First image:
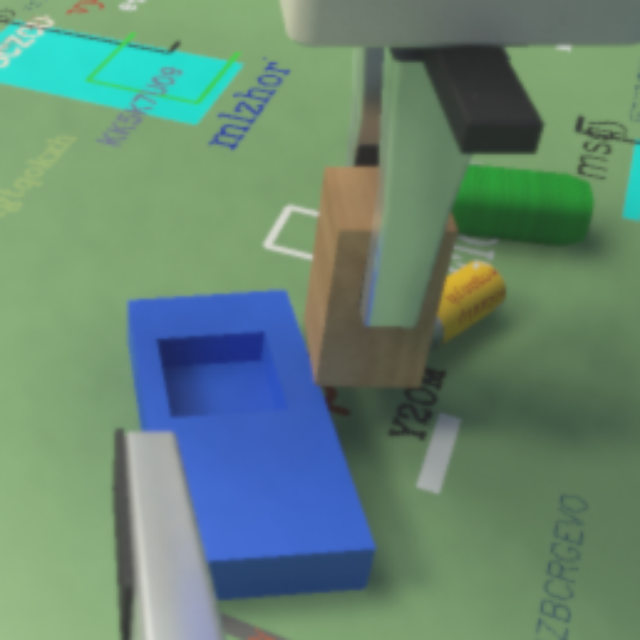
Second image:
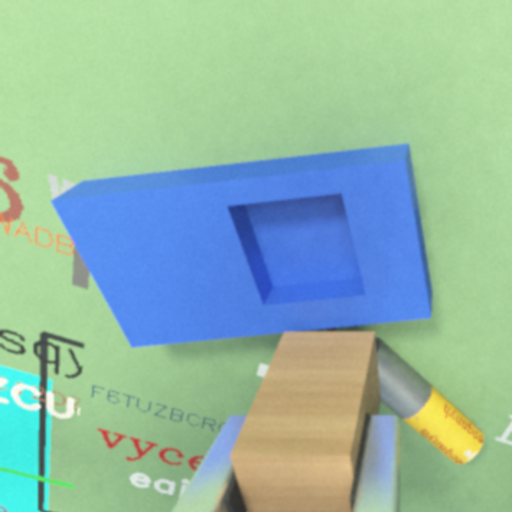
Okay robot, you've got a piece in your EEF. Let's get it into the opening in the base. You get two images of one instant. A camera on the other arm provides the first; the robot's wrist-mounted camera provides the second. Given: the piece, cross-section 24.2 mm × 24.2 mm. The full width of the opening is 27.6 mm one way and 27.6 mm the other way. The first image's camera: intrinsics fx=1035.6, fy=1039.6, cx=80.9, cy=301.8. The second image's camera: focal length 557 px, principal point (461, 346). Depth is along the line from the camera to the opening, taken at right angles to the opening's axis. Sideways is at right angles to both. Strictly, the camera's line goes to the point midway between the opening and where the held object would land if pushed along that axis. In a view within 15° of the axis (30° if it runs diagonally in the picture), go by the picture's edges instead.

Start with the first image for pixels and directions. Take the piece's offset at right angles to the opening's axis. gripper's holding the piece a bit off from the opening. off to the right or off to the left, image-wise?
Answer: to the right

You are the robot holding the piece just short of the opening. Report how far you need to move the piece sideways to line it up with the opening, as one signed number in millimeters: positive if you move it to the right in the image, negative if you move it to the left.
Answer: -32.4 mm

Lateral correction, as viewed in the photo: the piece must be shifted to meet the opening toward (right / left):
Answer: Left

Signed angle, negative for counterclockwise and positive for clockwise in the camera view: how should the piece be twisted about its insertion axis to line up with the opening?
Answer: -7°

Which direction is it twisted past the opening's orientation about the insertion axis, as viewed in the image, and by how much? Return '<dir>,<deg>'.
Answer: clockwise,7

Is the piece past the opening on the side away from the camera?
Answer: Yes
